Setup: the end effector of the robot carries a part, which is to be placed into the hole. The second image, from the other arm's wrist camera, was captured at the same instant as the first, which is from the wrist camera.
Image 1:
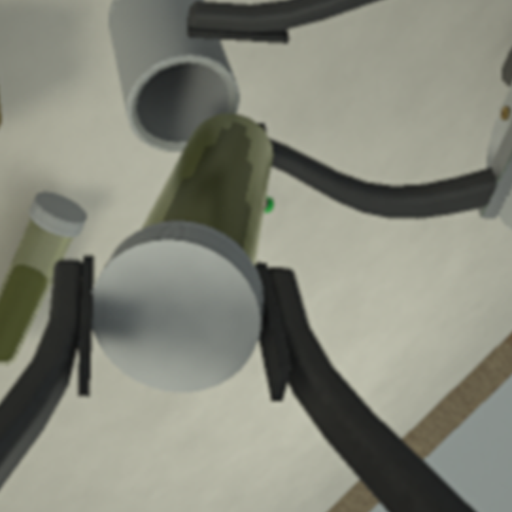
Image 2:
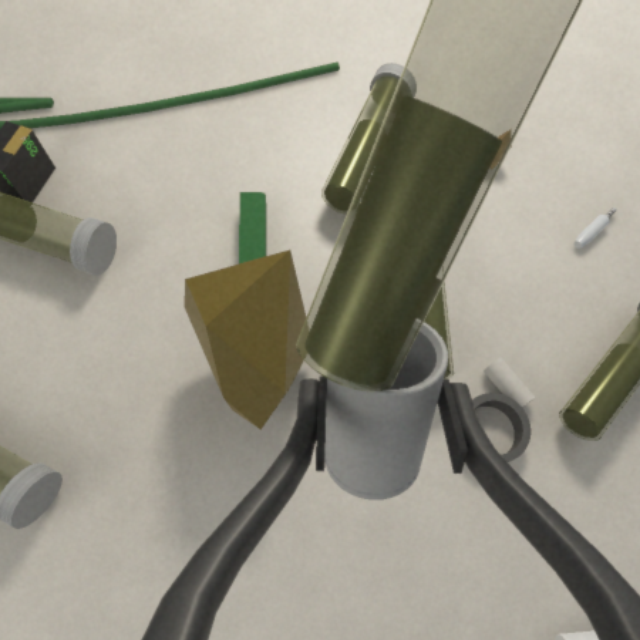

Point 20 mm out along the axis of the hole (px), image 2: (395, 292)
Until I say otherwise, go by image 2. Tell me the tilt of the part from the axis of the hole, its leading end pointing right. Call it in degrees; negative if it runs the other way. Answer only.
-18
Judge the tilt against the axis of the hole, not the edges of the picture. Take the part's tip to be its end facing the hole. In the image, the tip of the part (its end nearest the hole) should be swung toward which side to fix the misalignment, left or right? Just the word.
right
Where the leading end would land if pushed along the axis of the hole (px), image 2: (343, 384)
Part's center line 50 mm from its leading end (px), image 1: (210, 210)
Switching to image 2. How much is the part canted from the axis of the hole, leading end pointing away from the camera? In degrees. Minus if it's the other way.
-23
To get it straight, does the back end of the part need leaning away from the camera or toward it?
Toward the camera
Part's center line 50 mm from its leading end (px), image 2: (431, 168)
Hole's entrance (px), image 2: (387, 348)
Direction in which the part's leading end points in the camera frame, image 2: [-0.38, 0.83, 0.40]
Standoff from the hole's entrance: 7.5 mm
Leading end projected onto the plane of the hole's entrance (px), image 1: (224, 140)
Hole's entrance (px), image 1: (183, 107)
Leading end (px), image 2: (344, 365)
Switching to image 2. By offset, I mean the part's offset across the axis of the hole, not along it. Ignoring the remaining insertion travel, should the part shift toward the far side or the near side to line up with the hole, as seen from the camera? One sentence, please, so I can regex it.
It should shift toward the far side.
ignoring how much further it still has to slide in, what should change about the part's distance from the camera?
make it farther
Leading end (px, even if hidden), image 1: (229, 154)
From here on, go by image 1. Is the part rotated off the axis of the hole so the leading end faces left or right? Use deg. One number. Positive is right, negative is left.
11
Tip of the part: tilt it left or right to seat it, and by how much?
Left by 11°
